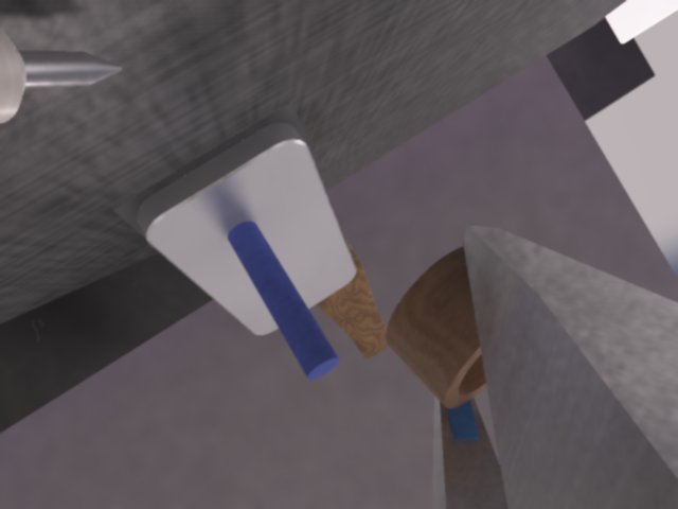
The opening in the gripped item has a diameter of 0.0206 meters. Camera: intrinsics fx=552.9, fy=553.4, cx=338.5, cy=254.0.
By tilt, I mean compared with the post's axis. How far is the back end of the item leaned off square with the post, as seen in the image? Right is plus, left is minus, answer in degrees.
9°
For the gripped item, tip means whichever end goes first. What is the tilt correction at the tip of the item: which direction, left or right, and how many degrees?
Right, 9°
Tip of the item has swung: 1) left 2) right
1
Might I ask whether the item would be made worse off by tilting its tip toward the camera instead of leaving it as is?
No
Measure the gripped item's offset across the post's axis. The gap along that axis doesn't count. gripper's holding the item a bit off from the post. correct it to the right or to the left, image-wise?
to the left
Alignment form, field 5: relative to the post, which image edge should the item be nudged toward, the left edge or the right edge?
Left edge
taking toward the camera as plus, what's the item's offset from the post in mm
+24 mm
